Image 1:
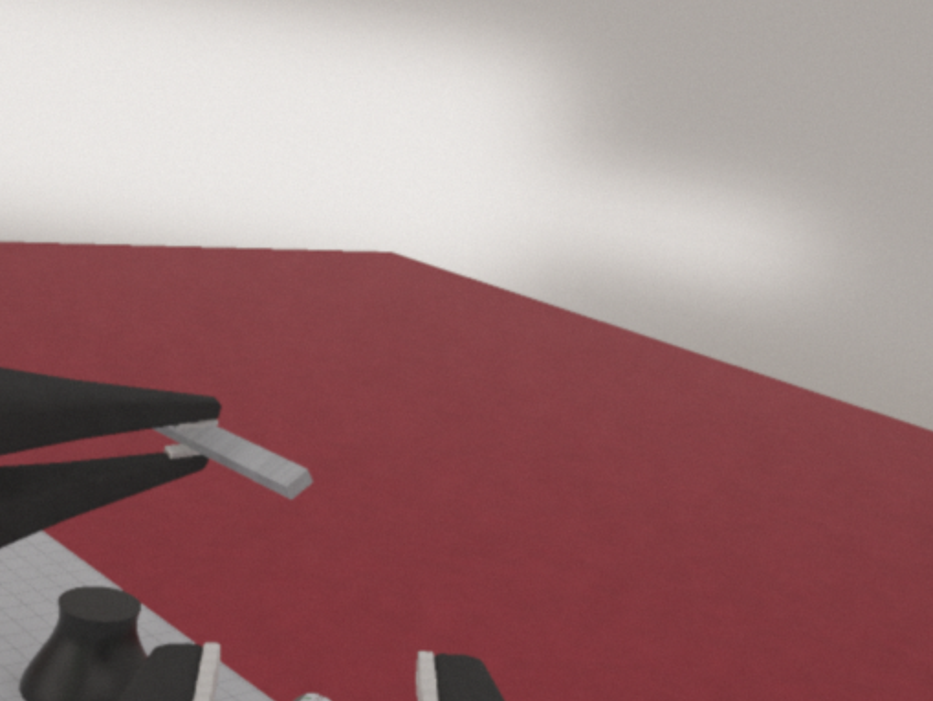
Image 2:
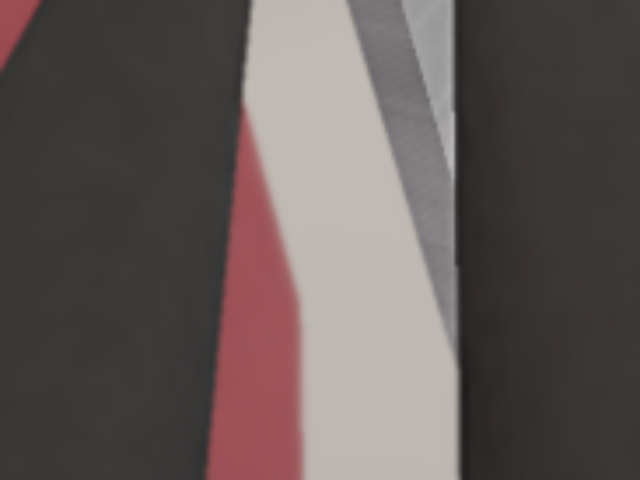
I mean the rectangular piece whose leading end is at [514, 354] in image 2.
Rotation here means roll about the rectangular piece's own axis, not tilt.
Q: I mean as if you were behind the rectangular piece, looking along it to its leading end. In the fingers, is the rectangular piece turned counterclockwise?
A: no
